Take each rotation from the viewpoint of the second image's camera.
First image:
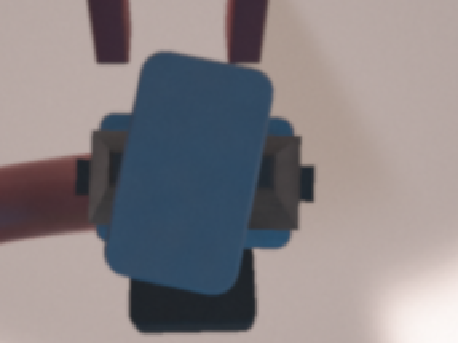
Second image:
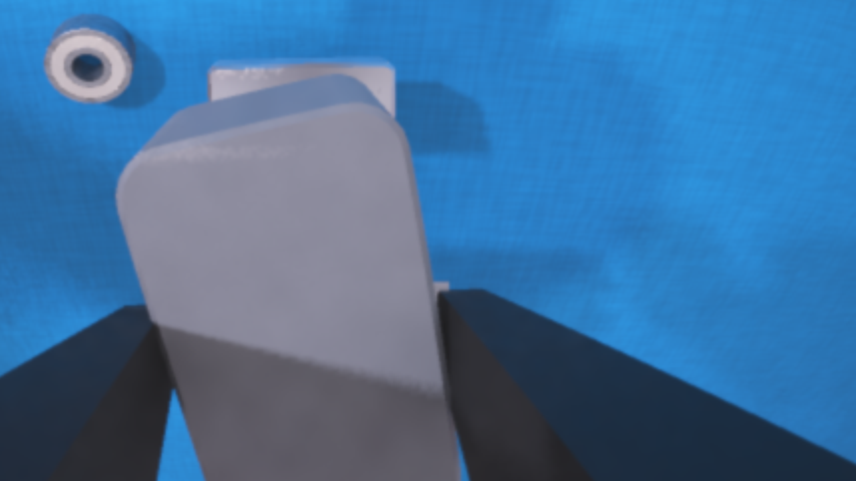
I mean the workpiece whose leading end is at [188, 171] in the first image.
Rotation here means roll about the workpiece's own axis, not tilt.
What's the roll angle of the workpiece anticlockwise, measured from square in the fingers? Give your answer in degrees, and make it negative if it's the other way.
10

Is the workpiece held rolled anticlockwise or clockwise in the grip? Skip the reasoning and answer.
Anticlockwise
